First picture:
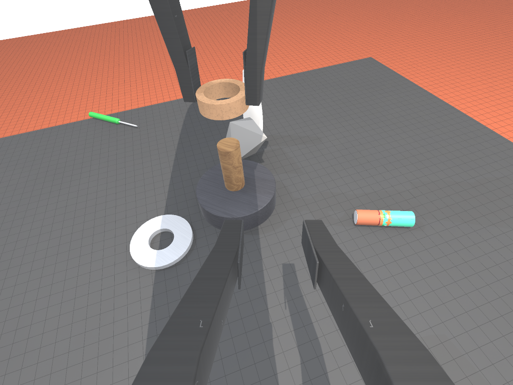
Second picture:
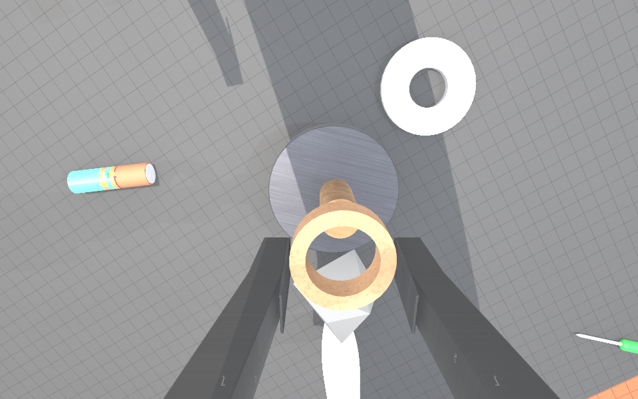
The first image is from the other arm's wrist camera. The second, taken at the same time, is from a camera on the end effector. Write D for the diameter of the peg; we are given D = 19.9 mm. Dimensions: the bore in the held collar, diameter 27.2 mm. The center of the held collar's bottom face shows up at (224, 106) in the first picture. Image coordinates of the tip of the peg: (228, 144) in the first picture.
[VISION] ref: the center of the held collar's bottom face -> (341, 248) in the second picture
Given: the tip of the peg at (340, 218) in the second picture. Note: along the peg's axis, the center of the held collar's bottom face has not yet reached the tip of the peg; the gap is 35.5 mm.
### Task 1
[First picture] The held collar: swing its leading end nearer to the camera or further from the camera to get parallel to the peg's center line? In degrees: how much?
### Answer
0°
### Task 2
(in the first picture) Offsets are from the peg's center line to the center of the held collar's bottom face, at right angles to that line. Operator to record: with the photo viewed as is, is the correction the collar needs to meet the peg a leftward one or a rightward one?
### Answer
Leftward
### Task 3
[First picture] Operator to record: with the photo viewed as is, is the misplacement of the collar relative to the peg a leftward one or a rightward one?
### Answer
Rightward
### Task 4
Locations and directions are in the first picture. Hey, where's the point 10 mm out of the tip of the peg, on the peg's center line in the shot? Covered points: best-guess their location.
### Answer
(226, 134)
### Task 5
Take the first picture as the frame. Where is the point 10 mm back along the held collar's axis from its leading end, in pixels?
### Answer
(222, 94)
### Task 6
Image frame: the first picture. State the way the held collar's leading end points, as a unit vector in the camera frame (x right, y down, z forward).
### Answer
[0.06, 0.68, 0.73]
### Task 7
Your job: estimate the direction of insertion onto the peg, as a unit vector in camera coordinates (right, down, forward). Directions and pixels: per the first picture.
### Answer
[0.06, 0.68, 0.73]
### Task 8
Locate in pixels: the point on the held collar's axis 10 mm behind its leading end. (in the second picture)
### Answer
(342, 259)
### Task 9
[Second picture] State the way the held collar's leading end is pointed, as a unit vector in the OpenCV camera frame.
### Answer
[0.00, -0.25, 0.97]
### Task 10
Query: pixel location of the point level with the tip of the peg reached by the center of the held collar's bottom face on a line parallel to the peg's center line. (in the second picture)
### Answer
(336, 221)
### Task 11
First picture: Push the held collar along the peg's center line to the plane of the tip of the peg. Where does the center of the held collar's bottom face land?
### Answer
(230, 143)
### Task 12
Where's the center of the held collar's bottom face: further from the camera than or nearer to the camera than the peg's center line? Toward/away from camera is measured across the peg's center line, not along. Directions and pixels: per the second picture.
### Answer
further
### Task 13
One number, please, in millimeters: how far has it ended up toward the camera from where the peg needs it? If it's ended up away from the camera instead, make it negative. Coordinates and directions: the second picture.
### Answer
-1.0 mm
